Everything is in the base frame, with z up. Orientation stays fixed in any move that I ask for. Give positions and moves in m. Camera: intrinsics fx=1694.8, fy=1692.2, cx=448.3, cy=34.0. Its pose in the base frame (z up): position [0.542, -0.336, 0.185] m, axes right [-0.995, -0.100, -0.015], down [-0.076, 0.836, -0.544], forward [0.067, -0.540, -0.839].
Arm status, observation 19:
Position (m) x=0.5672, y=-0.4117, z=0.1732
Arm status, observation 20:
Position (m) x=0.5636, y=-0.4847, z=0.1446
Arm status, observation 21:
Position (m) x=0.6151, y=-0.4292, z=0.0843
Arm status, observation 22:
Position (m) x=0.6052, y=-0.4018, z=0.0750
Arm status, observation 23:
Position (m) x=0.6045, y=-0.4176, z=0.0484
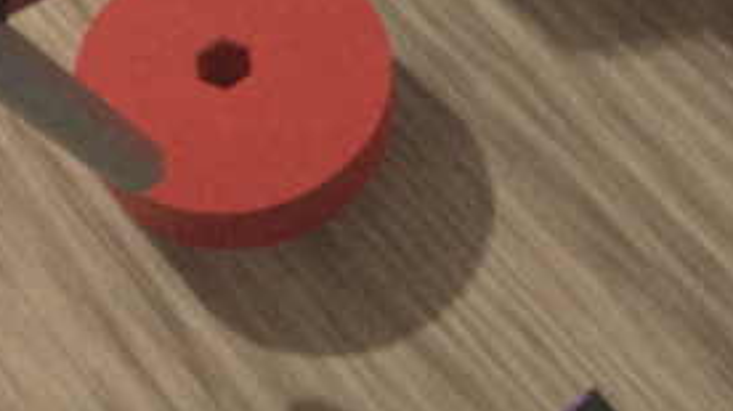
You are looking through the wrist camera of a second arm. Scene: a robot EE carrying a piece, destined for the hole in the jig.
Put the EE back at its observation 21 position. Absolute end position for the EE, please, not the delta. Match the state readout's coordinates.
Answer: x=0.6151, y=-0.4292, z=0.0843
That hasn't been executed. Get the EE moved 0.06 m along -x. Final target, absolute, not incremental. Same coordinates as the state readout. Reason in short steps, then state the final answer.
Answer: Now at x=0.6045, y=-0.4176, z=0.0484
Move by x=-0.0600, y=0.0000, z=0.0000
x: 0.6045 - 0.0600 = 0.5445
y: -0.4176 + 0.0000 = -0.4176
z: 0.0484 + 0.0000 = 0.0484
Answer: x=0.5445, y=-0.4176, z=0.0484
